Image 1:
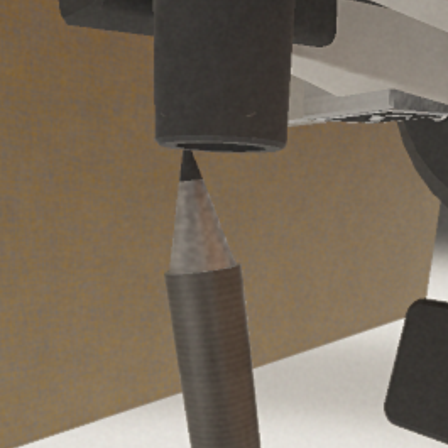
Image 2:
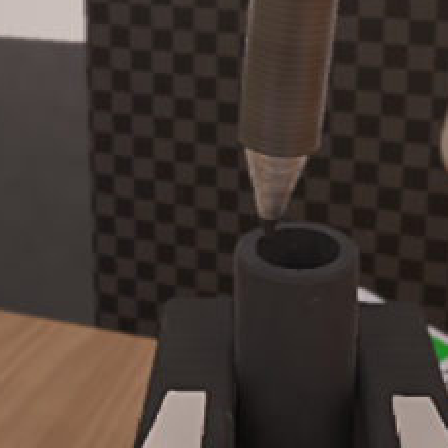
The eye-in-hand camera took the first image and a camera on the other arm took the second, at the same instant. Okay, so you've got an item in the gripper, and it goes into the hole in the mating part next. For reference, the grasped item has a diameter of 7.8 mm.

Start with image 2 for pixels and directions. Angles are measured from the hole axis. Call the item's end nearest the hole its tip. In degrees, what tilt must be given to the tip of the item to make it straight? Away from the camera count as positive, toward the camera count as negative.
-7°
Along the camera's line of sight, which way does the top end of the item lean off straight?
Toward the camera
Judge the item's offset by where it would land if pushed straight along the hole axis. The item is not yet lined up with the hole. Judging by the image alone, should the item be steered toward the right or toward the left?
Toward the right
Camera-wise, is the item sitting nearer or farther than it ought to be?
farther
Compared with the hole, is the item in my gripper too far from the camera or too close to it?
It's too far from the camera.
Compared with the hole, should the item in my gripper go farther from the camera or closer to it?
It should go closer to the camera.
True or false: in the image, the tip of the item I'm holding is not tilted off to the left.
False
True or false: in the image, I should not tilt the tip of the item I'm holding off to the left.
True
